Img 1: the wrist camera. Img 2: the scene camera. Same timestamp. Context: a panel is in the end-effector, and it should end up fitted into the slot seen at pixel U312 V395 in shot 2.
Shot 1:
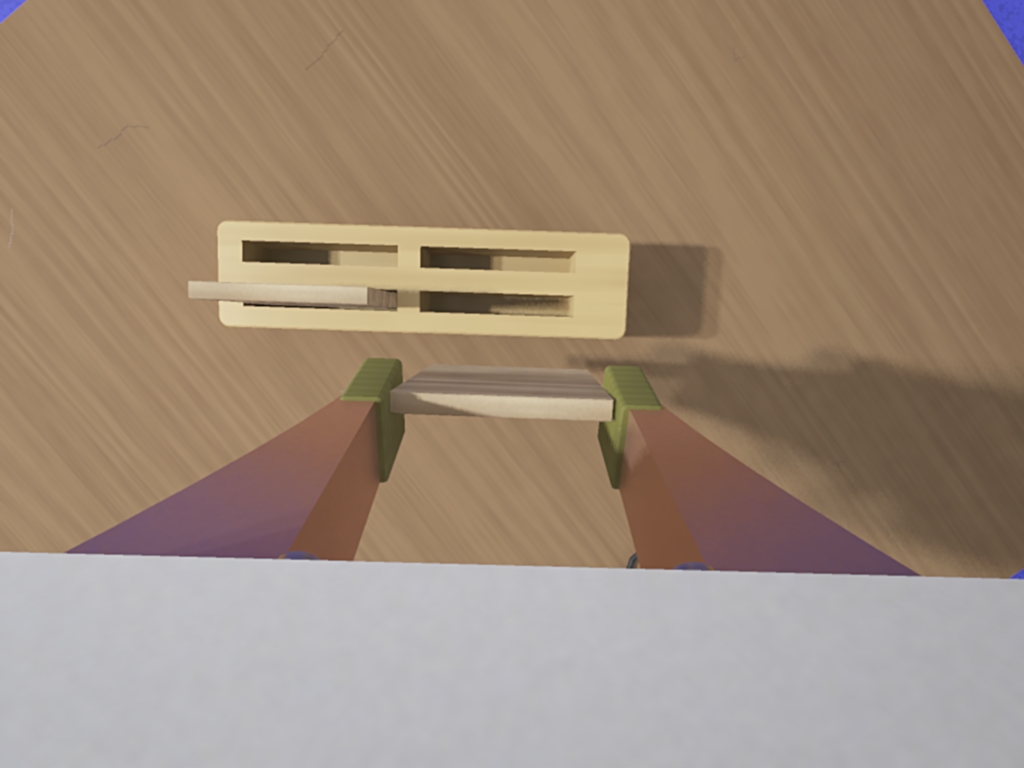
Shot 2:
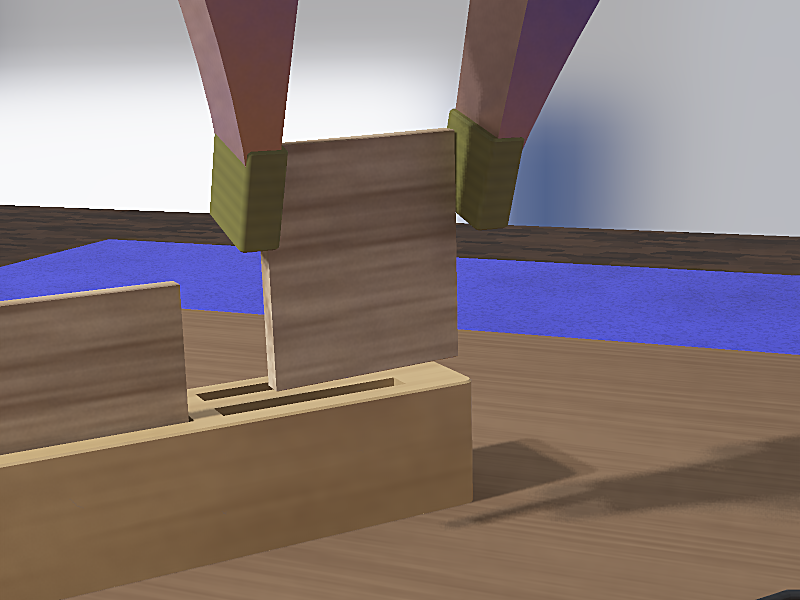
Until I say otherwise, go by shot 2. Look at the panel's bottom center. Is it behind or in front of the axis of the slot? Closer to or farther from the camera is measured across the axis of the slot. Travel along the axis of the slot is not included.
In front
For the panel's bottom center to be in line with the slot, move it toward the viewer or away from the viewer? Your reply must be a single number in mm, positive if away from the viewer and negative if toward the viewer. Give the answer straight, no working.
+15.8
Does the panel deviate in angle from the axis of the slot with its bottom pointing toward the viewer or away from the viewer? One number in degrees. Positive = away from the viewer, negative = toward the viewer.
+2.5
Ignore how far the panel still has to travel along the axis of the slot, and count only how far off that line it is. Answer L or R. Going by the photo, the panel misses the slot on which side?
R
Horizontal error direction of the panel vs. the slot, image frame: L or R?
R
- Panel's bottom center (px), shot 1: x=509, y=374
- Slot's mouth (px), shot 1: x=496, y=303
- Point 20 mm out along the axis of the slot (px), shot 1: x=494, y=301
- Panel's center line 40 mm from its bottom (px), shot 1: x=502, y=398
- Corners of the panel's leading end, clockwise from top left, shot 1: x=432, y=364, x=586, y=369, x=586, y=384, x=431, y=379
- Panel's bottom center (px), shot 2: x=366, y=371
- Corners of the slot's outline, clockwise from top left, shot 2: x=213, y=408, x=393, y=377, x=406, y=383, x=223, y=415
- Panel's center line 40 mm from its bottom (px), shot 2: x=359, y=182
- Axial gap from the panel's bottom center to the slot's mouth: 9.8 mm
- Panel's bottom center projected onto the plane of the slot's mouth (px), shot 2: x=367, y=415
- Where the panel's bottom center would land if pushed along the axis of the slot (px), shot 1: x=509, y=371
